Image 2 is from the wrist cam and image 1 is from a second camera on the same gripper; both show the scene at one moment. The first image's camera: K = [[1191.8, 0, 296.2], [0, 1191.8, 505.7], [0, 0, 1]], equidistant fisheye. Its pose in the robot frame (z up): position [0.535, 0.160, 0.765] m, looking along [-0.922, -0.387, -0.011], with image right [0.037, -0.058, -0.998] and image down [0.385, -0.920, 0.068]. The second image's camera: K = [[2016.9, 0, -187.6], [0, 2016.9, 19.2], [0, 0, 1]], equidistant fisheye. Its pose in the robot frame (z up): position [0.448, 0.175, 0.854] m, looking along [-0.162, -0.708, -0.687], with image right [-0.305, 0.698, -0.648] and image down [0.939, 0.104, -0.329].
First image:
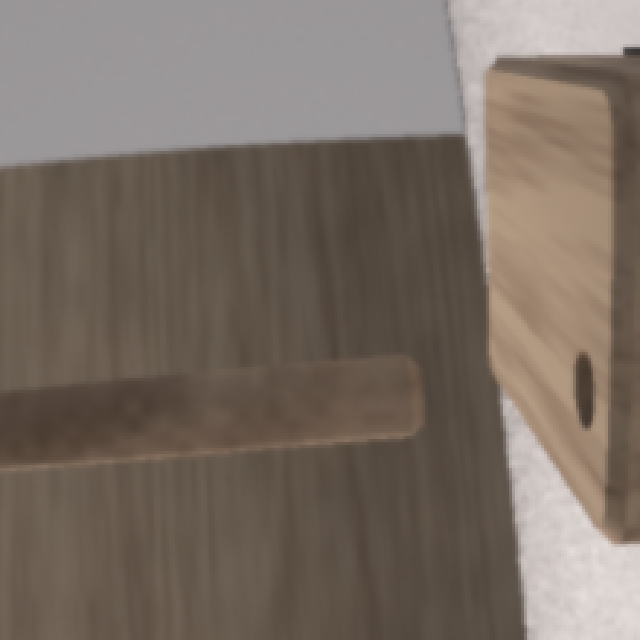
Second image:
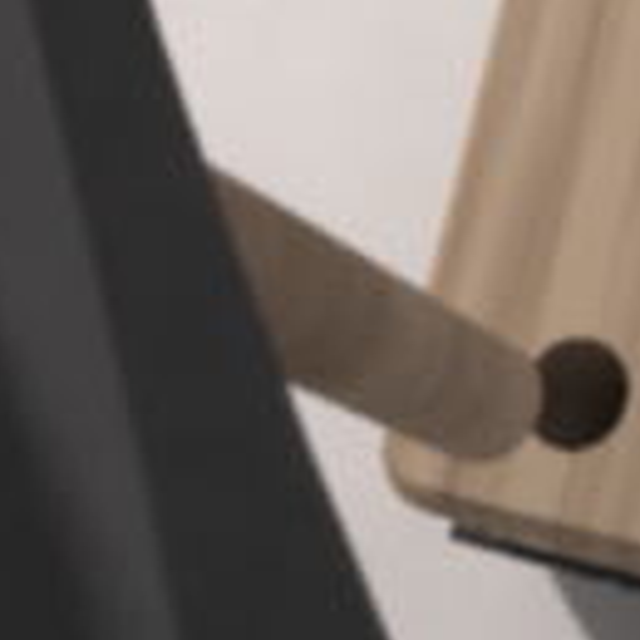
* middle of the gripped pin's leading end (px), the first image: (419, 394)
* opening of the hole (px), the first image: (584, 389)
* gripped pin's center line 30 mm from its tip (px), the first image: (69, 425)
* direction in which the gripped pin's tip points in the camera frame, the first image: [1.00, -0.08, -0.02]
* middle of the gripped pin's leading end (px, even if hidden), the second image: (488, 404)
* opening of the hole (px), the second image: (574, 394)
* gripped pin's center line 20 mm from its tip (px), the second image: (318, 314)
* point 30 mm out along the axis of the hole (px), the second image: (366, 285)
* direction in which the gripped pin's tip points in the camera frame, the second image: [0.66, 0.36, 0.66]
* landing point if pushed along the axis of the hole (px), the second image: (581, 446)
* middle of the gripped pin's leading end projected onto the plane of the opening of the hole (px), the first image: (593, 384)
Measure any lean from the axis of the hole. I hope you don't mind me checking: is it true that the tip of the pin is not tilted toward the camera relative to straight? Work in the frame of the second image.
No
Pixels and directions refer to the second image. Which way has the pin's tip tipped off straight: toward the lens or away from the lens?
Toward the lens, by 2°.
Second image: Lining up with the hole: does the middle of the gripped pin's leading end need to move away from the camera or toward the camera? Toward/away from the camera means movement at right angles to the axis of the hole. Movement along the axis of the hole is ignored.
away
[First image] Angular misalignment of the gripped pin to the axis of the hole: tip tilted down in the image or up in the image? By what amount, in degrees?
up, 1°
